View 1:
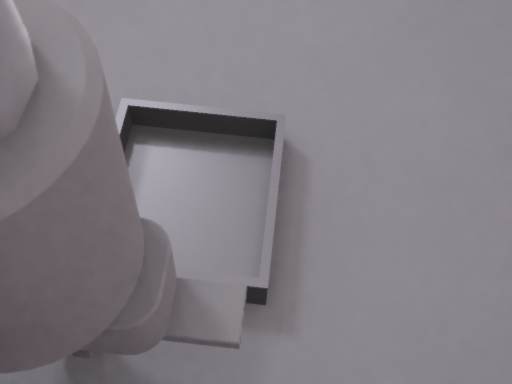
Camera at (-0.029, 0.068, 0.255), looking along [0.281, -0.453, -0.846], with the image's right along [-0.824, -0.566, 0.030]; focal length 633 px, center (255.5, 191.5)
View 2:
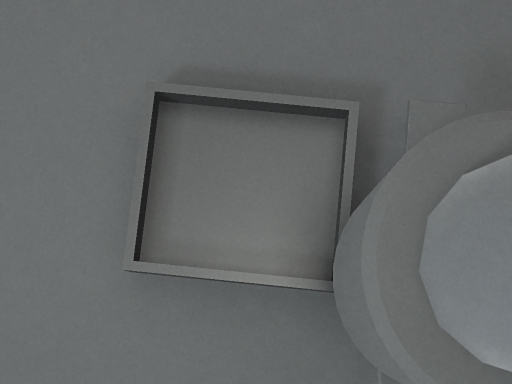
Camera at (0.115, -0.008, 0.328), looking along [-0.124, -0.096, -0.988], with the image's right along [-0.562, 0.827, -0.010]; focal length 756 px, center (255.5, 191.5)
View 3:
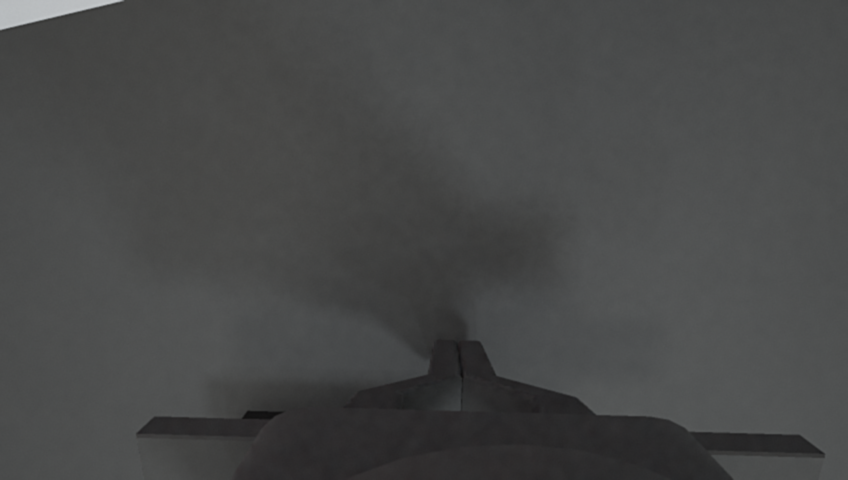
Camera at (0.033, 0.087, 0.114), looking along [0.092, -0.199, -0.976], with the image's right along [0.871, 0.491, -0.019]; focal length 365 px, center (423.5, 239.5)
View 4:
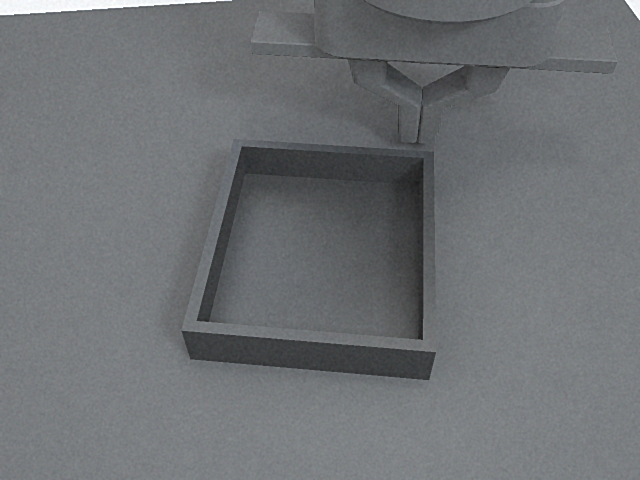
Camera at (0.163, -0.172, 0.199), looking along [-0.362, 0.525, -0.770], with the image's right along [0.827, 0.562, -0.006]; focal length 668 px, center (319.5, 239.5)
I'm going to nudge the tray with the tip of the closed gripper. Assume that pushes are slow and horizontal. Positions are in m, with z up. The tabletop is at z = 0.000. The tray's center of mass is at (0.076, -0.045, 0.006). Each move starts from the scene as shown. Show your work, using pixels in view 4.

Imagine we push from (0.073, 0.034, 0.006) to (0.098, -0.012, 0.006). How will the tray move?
Center of mass: (321, 253)
Path: (417, 131) to (415, 222)
Looking along the push, its line passes 0.035 m left of the center of mass.
Pushing on the left turns it clockwise.
Answer: It slides, and turns clockwise by about 15° (seen from above).

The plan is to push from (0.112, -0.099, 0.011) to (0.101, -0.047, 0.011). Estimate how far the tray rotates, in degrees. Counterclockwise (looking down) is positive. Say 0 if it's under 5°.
Center of mass: (321, 253)
Path: (319, 411) to (376, 279)
Looking along the push, its line passes 0.024 m right of the center of mass.
Pushing on the right turns it counterclockwise.
Answer: 13

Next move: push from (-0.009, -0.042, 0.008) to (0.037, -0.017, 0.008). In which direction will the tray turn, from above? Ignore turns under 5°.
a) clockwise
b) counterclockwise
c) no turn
Center of mass: (321, 253)
Path: (155, 154) to (281, 162)
Looking along the push, its line passes 0.043 m left of the center of mass.
Pushing on the left turns it clockwise.
Answer: a

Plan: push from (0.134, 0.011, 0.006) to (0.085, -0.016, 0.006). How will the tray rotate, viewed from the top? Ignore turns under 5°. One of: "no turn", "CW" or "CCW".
Center of mass: (321, 253)
Path: (528, 224) to (381, 213)
Looking along the push, its line passes 0.021 m right of the center of mass.
Pushing on the right turns it counterclockwise.
Answer: CCW
